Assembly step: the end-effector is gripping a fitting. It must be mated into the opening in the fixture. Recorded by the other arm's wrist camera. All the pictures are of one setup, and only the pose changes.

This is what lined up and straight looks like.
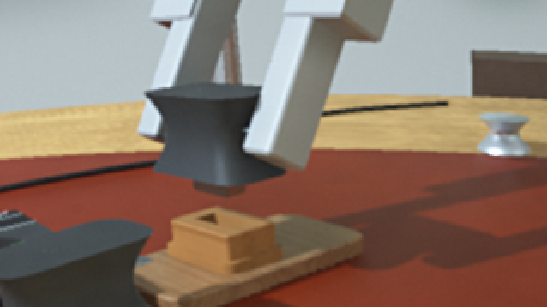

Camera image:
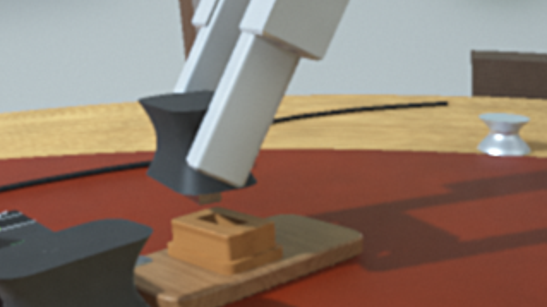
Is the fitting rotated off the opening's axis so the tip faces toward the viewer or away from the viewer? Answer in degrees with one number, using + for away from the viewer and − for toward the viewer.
0
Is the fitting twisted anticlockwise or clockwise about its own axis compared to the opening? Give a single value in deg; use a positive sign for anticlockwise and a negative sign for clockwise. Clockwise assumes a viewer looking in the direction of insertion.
-17
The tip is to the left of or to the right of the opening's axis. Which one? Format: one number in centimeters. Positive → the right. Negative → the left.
-0.56

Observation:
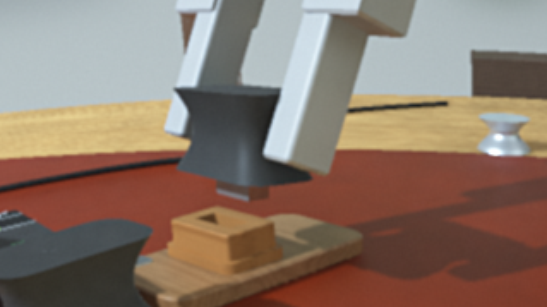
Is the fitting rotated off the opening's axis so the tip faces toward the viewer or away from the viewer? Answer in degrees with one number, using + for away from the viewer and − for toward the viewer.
-3
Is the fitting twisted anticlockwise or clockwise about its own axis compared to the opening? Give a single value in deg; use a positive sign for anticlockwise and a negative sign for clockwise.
-5
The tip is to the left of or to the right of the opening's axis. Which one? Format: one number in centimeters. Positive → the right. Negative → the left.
0.65

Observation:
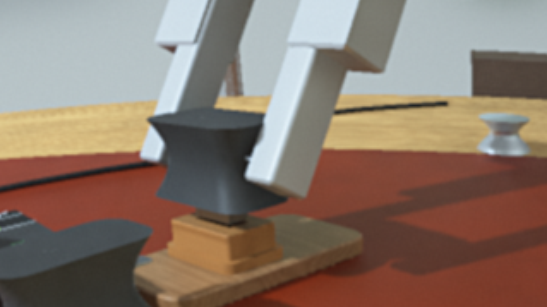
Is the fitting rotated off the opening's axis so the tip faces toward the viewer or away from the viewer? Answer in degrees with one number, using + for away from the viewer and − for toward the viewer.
0
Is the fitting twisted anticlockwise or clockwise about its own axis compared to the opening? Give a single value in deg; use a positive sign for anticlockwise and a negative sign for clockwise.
0
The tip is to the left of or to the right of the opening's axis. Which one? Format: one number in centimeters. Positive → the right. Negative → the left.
0.00

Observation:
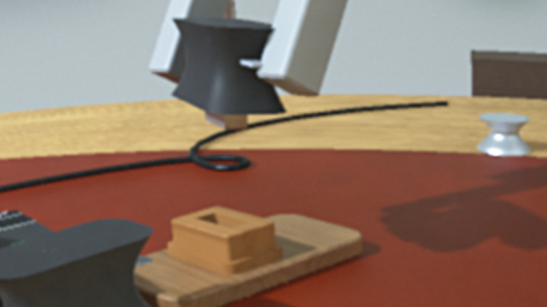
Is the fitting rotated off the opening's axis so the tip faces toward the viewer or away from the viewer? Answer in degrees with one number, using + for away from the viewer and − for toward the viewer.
1
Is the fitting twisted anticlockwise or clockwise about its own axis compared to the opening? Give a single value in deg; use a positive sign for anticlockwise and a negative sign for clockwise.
-18
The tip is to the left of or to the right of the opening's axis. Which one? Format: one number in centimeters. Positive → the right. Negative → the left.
0.36

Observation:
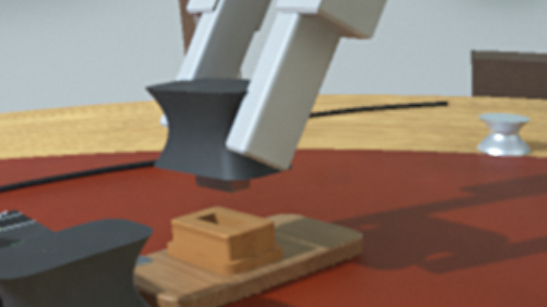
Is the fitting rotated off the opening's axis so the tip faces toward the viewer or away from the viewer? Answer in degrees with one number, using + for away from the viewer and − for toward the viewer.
0
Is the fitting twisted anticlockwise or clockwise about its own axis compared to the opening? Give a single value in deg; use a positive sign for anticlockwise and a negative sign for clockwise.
3
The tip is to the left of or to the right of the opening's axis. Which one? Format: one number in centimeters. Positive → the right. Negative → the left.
0.11
